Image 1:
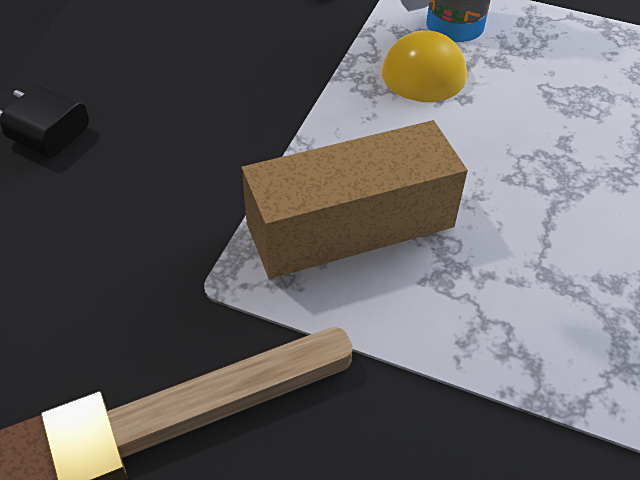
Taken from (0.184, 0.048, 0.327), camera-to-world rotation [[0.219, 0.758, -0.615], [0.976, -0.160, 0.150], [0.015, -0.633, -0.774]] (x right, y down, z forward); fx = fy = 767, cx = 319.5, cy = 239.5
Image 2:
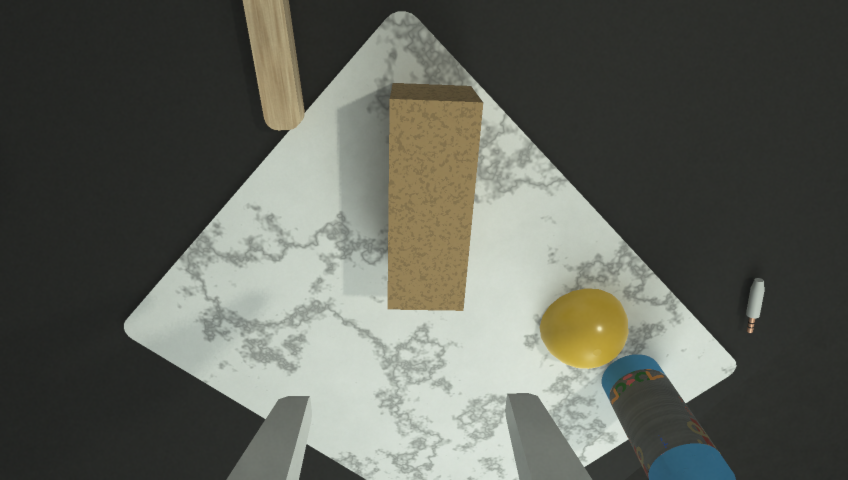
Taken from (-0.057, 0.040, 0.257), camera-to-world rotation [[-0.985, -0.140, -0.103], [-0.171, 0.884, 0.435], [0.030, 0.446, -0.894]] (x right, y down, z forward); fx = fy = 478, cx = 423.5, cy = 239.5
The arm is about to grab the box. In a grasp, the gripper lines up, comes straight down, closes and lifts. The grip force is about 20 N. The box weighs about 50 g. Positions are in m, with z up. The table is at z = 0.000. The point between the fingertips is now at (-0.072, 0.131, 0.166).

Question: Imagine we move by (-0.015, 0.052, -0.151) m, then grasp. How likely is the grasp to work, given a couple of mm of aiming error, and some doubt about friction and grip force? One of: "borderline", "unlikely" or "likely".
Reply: likely
